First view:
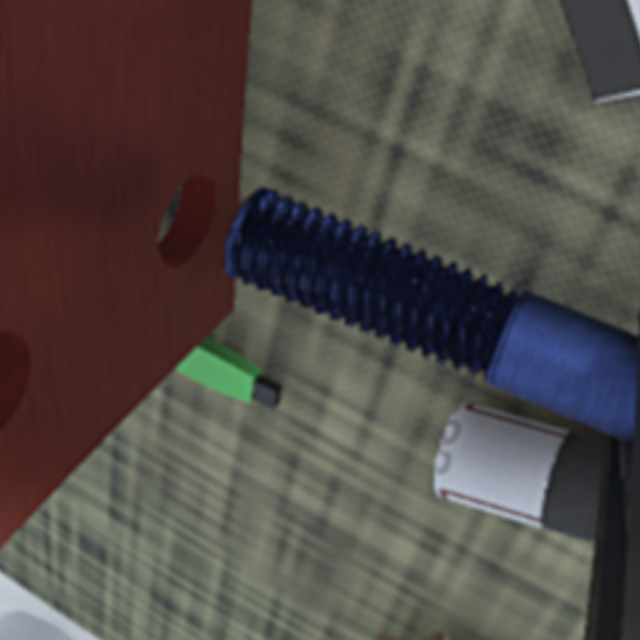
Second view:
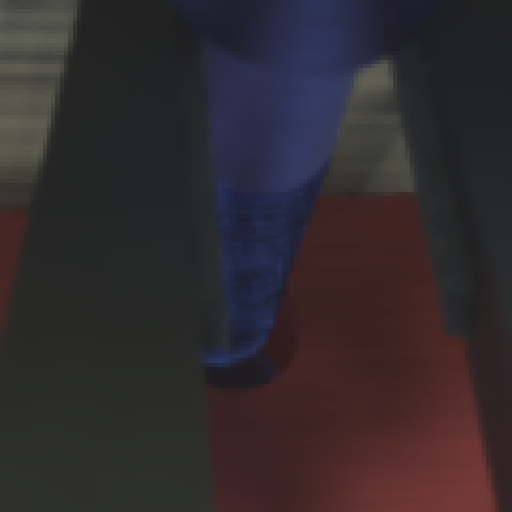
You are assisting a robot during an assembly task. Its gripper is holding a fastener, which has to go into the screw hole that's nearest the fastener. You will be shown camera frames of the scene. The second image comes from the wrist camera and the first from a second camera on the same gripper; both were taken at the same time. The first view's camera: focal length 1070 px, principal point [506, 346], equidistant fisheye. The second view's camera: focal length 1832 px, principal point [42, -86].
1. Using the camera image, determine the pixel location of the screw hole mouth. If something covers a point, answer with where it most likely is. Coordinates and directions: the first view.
[188, 220]
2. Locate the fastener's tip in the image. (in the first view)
[245, 231]
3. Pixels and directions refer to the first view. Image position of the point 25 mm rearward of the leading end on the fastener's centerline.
[388, 288]
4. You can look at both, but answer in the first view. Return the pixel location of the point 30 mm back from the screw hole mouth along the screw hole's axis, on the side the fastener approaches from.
[346, 284]
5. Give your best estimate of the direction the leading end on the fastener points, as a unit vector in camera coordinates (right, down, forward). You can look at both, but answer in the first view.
[-0.92, -0.38, 0.08]
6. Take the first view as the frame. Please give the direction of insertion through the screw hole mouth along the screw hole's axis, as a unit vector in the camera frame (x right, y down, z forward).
[-0.92, -0.37, 0.17]
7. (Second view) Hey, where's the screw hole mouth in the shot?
[233, 324]
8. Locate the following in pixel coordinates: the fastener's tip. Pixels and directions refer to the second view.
[210, 303]
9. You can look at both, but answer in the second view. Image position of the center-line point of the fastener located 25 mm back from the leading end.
[234, 211]
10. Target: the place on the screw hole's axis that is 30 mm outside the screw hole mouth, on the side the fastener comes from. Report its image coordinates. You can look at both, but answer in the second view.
[247, 238]
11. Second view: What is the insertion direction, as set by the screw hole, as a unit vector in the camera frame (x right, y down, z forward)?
[0.04, 0.51, 0.86]
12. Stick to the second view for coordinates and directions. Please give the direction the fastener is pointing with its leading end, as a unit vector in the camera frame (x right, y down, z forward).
[-0.02, 0.57, 0.82]
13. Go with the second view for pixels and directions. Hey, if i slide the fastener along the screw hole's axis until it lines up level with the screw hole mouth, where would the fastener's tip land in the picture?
[206, 334]
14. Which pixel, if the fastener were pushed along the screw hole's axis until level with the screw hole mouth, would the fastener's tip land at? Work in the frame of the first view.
[184, 206]
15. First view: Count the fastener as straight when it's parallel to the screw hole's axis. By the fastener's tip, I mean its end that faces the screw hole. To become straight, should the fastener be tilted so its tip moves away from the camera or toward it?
It should be tilted so its tip moves away from the camera.
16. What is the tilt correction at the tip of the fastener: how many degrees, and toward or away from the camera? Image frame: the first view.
5° away from the camera
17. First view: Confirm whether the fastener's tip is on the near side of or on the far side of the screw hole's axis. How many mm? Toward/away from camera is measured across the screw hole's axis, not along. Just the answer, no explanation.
near side, 3.0 mm
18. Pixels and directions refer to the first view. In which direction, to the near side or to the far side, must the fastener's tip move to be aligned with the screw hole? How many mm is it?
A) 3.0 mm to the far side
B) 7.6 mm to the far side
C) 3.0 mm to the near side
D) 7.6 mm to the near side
A
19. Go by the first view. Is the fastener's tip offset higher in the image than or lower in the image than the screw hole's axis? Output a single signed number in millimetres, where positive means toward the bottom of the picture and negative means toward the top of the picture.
-1.9
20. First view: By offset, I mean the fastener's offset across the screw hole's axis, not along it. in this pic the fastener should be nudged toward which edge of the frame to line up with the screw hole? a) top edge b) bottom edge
b
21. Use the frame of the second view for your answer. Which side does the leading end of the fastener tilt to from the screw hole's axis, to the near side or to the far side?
near side
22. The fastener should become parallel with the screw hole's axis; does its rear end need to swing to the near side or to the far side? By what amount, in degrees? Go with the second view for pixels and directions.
near side, 5°
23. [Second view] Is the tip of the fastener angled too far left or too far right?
Too far left
